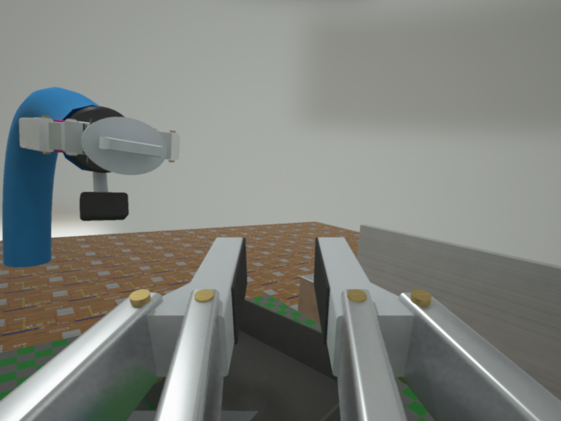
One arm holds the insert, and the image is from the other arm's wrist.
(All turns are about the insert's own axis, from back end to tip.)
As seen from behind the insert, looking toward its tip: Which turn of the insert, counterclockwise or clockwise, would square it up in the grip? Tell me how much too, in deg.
clockwise, 4°

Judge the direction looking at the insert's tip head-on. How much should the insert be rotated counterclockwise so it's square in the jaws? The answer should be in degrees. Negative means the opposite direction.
4

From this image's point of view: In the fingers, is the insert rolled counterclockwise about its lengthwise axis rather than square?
no

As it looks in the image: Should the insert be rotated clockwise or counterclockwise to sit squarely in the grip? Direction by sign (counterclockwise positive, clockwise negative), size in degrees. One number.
4

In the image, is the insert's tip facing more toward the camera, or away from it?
toward
